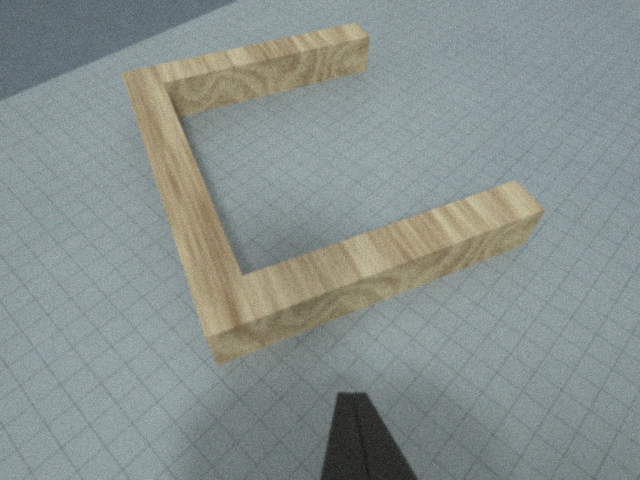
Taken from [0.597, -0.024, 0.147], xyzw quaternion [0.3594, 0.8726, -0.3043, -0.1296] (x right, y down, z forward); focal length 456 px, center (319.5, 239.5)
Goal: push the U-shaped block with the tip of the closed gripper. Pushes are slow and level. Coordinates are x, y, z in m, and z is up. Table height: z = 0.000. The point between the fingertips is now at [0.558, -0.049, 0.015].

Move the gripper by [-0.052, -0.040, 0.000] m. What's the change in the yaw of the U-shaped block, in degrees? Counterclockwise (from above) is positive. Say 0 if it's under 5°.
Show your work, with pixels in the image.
The push goes from [351, 406] to [366, 232].
In the image, it goes mostly up.
The center of mass is at [266, 160]. Projected to the push's height, it's at [265, 153].
The push's line passes right of the center of mass.
Pushing up, right of the center of mass, turns it counterclockwise.
Answer: 8

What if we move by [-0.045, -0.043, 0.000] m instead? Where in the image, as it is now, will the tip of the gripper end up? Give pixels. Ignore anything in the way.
[348, 238]
